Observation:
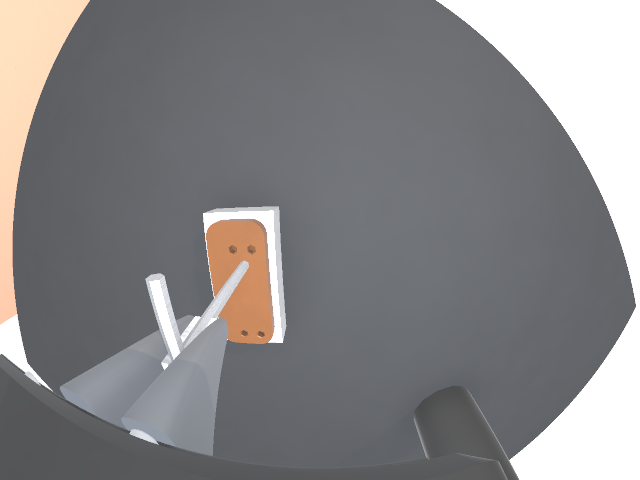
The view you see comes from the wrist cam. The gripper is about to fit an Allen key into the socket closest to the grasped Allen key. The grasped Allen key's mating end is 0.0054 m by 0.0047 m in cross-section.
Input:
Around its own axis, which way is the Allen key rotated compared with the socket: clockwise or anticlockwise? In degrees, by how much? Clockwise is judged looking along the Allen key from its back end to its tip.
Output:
Can't tell exactly from this view: probably between 10° clockwise and 19° anticlockwise. A closer look or another angle would help.

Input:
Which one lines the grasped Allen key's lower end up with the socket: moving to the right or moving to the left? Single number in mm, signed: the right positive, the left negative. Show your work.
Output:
Tip at [245, 264], socket at [251, 249]
Gap along the axis ≈ 19.7 mm
Pushed straight in, it lands at [253, 254]
Its miss has a component of 1.6 px to the right
Scale that way ≈ 1.48 px/mm
Offset = 1.6 / 1.48 = 1.1 mm
Answer: -1.1

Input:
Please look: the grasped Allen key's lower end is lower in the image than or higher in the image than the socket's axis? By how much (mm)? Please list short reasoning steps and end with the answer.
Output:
Tip at [245, 264], socket at [251, 249]
Gap along the axis ≈ 19.7 mm
Pushed straight in, it lands at [253, 254]
Its miss has a component of 4.8 px toward the bottom of the picture
Scale that way ≈ 1.49 px/mm
Offset = 4.8 / 1.49 = 3.2 mm
Answer: lower, 3.2 mm

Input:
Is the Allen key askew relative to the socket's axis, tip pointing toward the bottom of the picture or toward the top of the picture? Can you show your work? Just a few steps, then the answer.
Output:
Tip at [245, 264]
50 mm back along its center line: [214, 309]
If it were straight, that would be at [212, 304]
The difference has a component of 4.7 px toward the bottom of the picture
At about 2.19 px/mm, that's 4.7 / 2.19 = 2.1 mm
Its back end leans asin(2.1 / 50) = 2° that way, so its tip points toward the top of the picture
Answer: up

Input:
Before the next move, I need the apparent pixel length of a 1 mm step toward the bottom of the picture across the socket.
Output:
1.5

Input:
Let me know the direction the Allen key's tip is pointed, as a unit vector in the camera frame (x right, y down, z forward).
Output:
[0.00, -0.28, 0.96]

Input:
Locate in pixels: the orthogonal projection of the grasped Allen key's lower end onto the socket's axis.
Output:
[242, 259]
